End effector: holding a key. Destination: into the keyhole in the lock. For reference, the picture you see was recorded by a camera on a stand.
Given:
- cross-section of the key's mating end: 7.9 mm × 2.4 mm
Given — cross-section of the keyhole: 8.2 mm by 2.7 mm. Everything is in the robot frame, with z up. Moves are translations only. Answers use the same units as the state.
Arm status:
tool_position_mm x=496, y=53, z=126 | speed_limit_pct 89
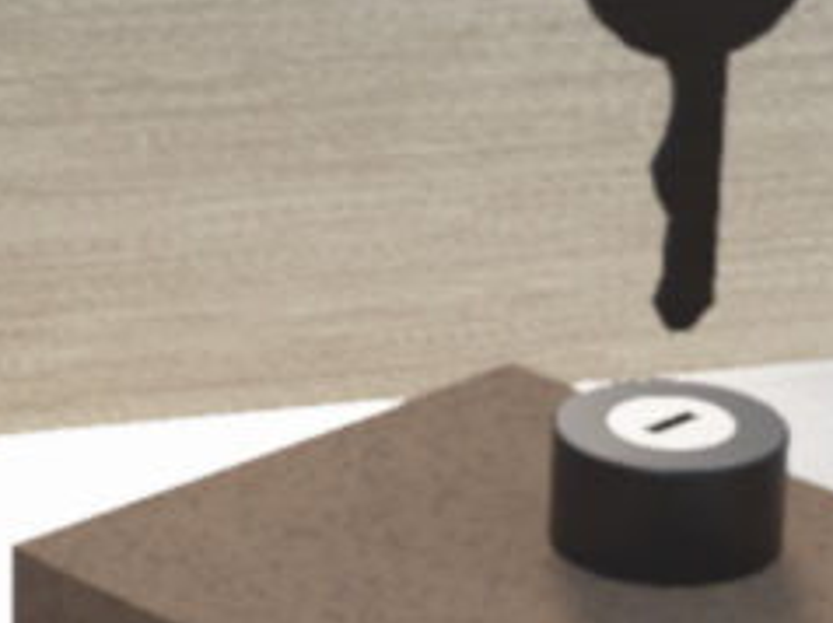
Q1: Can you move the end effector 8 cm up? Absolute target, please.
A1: x=496, y=53, z=206
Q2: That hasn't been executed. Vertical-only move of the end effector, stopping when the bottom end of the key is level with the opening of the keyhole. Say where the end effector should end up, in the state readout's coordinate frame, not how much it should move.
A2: x=496, y=53, z=115
